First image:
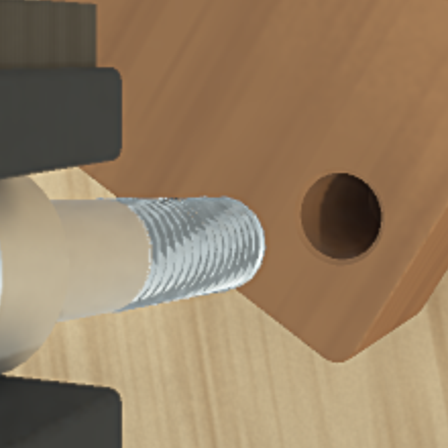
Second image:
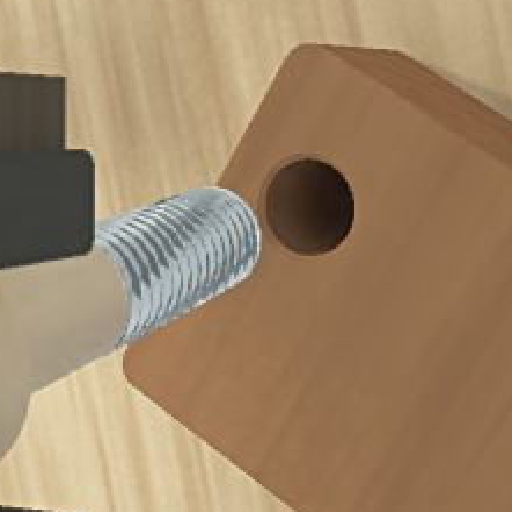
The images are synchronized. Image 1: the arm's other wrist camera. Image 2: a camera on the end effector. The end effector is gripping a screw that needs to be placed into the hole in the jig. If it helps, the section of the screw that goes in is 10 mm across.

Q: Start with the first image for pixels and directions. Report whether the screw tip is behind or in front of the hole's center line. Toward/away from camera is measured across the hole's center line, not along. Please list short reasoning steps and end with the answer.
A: The first image: tip at x=224, y=243, hole at x=338, y=216
The second image: tip at x=215, y=236, hole at x=307, y=208
Let g be the gap along the axis, d the offset away from the first image's camera, and s the offset downward in the first image
s ≈ -0.7 mm
In the first image it looks 12.5 mm out along the axis: 0.36 g + 0.93 d + 0.01 s = 12.5
In the second image it looks 8.9 mm out along the axis: 0.39 g - 0.92 d + 0.07 s = 8.9
Solving: g = 28.6 mm, d = 2.4 mm
Final answer: behind
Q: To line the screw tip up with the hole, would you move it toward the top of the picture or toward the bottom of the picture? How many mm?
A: down, 0.7 mm
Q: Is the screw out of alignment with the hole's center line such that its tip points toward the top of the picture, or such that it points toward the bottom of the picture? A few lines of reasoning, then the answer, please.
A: Tip at x=224, y=243
30 mm back along its center line: x=61, y=259
If it were straight, that would be at x=58, y=291
The difference has a component of 29.4 px toward the top of the picture
At about 12.47 px/mm, that's 29.4 / 12.47 = 2.4 mm
Its back end leans asin(2.4 / 30) = 5° that way, so its tip points toward the bottom of the picture
Final answer: down
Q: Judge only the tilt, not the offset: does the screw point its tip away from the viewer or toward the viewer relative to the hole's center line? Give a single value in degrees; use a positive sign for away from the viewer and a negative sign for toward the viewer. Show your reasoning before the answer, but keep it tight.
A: If it were straight, the screw would be seen about 27° from end-on
It's seen about 26° from end-on
Its back end leans 27 - 26 = 1° toward the viewer, so its tip points away from the viewer
Final answer: 1
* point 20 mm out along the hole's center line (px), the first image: x=276, y=235
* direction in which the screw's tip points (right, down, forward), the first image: [0.32, 0.12, 0.94]
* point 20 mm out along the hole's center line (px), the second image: x=231, y=226
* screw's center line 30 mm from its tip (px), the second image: x=25, y=320
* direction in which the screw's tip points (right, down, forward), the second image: [0.33, -0.12, 0.93]
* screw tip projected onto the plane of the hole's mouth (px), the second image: x=326, y=208
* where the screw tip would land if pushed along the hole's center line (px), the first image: x=321, y=215
